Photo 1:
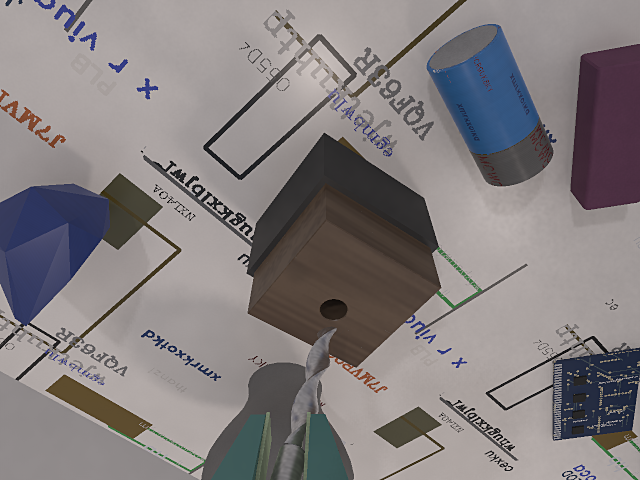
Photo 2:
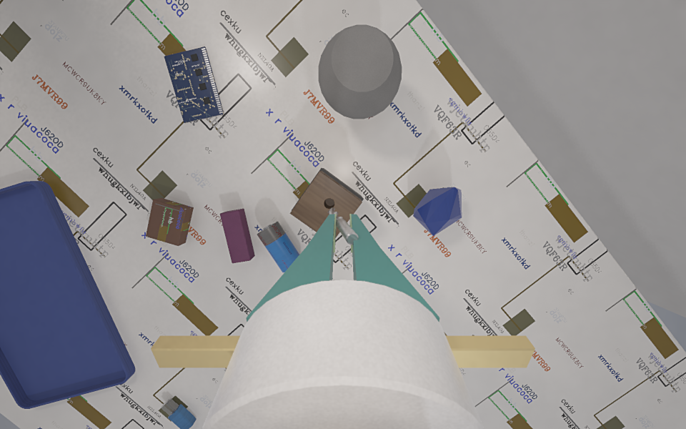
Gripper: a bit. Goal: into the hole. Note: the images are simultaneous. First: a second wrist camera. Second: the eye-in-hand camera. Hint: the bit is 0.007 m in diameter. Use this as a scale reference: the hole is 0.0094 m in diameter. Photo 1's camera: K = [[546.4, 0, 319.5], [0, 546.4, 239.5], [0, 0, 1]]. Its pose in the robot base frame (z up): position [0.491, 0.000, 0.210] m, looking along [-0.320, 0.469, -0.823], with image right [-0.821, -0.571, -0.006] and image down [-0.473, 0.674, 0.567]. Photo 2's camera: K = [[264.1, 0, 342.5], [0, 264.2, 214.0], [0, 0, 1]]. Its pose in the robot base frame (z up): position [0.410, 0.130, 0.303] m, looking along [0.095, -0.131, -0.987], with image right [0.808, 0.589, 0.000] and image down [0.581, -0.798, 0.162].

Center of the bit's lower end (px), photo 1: [326, 331]
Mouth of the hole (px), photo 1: [333, 310]
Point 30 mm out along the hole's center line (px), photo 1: [335, 379]
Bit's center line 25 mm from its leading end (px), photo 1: [310, 391]
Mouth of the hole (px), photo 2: [329, 203]
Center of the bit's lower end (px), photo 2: [331, 210]
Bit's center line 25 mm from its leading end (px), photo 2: [335, 217]
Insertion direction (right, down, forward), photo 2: [0.00, -0.16, 0.99]
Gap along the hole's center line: 14 mm
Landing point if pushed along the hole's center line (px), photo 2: [331, 208]
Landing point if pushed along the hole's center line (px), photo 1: [326, 301]
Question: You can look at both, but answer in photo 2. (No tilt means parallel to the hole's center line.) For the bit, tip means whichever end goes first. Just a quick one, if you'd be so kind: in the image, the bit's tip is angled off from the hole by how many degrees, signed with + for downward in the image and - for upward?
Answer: -3°
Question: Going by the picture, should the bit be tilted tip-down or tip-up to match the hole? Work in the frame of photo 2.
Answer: tip-down
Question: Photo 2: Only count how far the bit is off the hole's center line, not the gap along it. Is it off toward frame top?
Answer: No
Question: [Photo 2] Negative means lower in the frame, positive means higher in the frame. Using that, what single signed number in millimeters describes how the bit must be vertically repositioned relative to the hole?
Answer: +4 mm
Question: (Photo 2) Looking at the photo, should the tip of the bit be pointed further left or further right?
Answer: It should be pointed further right.
